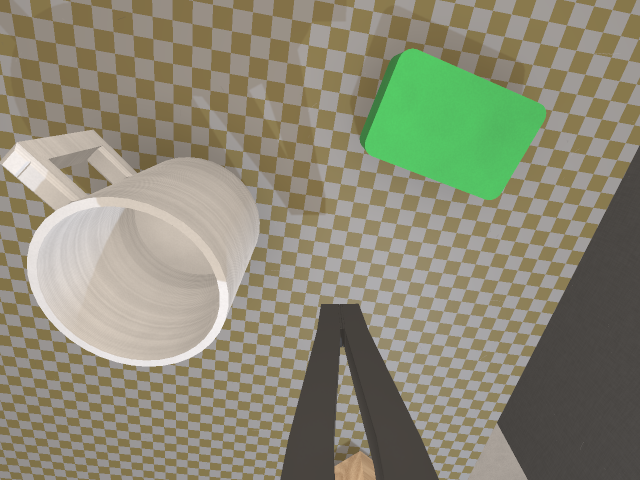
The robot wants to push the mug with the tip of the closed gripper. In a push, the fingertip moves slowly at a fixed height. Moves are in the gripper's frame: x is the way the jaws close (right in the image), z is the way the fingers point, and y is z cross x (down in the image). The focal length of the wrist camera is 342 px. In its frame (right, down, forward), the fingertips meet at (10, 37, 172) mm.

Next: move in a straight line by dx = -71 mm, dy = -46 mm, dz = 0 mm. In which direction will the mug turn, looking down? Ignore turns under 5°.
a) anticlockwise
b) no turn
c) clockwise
a

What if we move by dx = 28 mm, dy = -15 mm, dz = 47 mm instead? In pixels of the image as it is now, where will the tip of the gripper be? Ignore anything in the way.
(381, 245)

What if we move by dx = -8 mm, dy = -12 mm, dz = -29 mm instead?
(324, 329)

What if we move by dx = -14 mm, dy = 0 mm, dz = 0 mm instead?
(311, 313)

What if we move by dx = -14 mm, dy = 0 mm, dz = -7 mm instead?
(312, 321)
